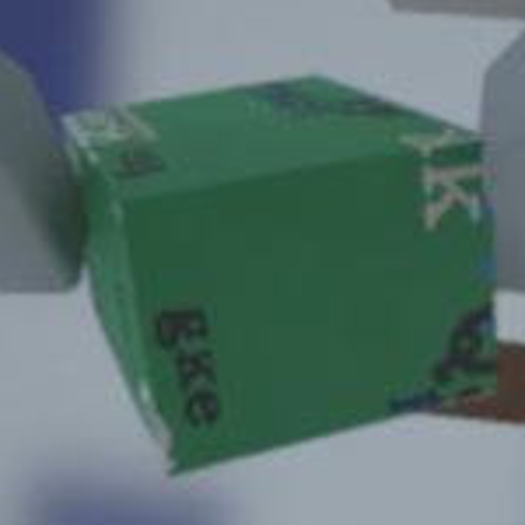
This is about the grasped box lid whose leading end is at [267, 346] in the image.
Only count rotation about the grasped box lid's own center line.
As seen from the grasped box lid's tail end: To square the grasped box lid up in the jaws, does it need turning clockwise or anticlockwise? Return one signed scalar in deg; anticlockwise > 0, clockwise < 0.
-24
